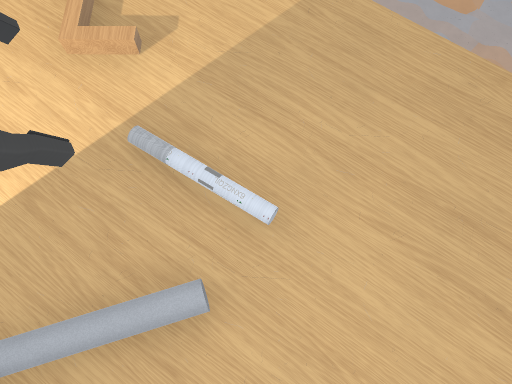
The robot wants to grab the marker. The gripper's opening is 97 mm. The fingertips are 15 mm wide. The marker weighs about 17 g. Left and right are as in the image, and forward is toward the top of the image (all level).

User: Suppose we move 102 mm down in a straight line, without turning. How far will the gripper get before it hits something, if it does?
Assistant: About 96 mm
